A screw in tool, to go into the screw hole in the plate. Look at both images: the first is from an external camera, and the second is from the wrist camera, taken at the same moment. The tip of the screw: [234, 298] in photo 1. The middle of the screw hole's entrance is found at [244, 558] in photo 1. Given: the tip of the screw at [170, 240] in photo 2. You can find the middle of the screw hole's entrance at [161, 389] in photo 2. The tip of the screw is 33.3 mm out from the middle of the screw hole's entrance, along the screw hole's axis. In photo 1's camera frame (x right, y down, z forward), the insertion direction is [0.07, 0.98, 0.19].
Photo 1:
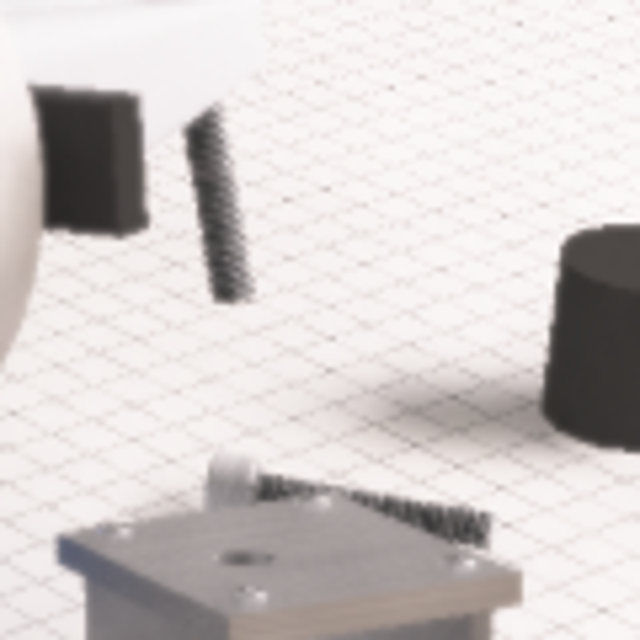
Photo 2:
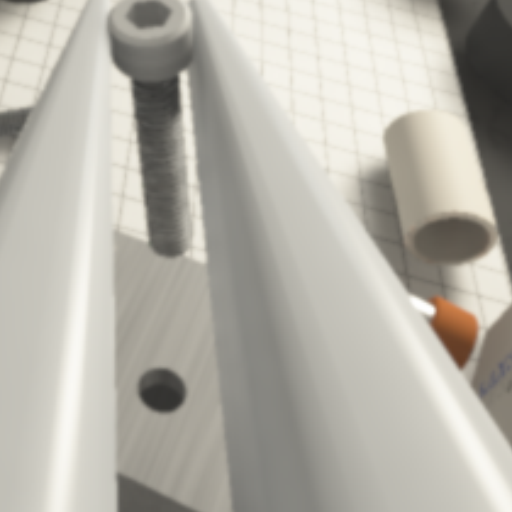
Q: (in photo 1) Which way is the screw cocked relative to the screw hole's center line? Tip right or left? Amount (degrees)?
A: Right, 7.6°

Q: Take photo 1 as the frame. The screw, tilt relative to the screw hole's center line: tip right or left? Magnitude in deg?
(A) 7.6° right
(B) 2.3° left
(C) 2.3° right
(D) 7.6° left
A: A
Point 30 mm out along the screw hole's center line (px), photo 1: [237, 324]
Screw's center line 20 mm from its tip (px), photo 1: [207, 141]
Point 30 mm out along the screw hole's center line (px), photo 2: [170, 256]
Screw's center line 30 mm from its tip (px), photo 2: [154, 79]
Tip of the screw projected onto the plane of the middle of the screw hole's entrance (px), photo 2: [160, 390]
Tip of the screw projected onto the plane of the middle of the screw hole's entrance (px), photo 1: [242, 558]
